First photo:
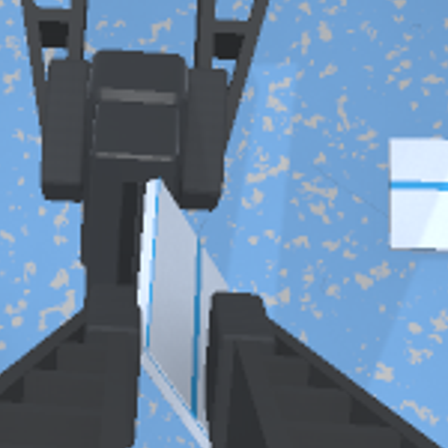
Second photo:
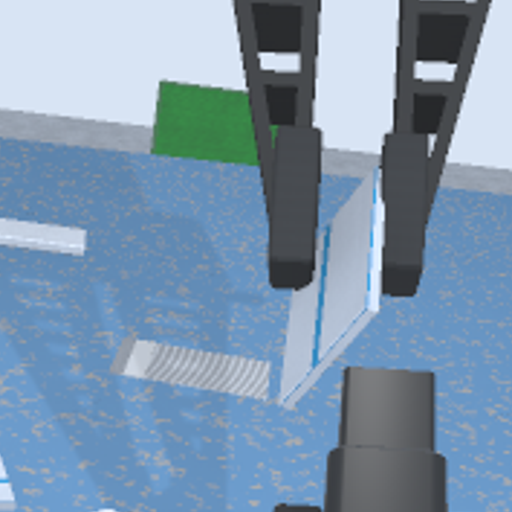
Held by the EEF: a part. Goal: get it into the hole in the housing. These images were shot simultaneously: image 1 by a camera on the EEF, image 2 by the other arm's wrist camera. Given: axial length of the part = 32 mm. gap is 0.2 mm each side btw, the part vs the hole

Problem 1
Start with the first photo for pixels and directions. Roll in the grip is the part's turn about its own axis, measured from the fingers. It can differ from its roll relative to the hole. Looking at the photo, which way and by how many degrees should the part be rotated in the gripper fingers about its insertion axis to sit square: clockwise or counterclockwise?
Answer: clockwise, 29°
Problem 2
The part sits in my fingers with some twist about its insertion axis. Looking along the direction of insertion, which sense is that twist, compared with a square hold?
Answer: Counterclockwise
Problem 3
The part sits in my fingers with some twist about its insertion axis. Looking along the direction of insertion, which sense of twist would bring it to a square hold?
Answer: Clockwise
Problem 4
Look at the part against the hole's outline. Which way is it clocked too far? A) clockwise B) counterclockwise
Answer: B
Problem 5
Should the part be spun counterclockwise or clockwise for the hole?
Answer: Clockwise
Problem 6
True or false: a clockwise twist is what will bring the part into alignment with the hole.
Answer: True
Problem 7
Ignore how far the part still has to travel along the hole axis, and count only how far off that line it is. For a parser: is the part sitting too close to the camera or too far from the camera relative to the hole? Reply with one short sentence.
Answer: It is too close to the camera.
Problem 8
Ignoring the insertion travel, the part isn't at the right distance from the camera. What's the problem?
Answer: It's too close to the camera.
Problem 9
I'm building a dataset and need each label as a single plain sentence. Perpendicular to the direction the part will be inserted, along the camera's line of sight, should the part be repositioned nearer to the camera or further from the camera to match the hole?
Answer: It should be repositioned further from the camera.
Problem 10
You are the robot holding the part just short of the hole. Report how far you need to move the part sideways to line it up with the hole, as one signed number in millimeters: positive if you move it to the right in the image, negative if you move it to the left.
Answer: -9.1 mm
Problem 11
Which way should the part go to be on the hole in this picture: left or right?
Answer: left
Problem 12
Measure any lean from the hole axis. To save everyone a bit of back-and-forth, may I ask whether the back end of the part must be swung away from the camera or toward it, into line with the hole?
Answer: Toward
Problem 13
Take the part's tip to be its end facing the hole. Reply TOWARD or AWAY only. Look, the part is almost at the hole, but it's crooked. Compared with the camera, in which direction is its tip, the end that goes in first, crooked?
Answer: TOWARD
